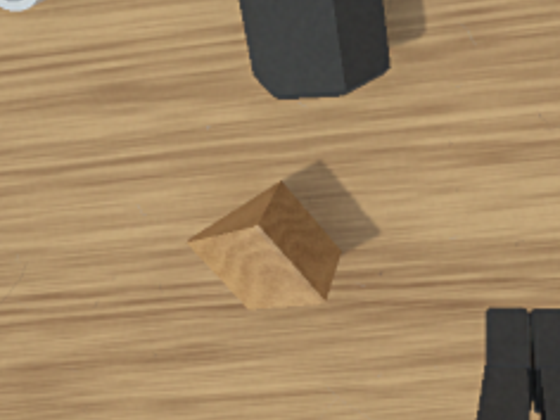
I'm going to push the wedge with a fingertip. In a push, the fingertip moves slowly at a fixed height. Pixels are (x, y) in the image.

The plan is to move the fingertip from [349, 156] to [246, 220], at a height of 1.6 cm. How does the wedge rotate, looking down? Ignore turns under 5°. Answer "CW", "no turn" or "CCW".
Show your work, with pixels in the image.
In the image, it goes mostly left.
The center of mass is at [270, 253].
The push's line passes above the center of mass.
Pushing left, above the center of mass, turns it counterclockwise.
Answer: CCW
